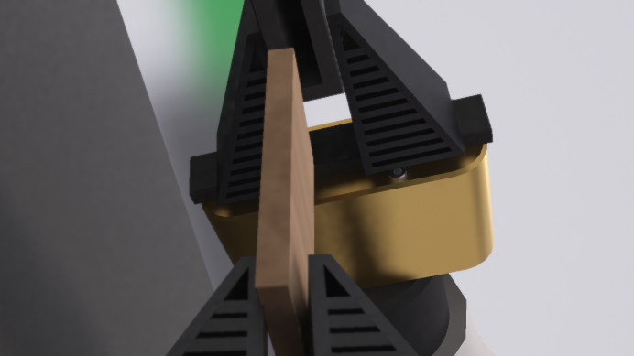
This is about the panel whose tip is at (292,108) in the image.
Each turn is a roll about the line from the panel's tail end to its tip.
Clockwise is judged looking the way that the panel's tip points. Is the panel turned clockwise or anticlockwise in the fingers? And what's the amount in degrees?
anticlockwise, 7.8°
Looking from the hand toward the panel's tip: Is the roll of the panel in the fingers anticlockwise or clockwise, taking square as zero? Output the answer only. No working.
anticlockwise
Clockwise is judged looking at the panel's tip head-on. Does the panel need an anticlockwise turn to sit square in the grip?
yes
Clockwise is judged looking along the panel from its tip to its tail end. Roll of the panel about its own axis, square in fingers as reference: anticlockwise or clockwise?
clockwise
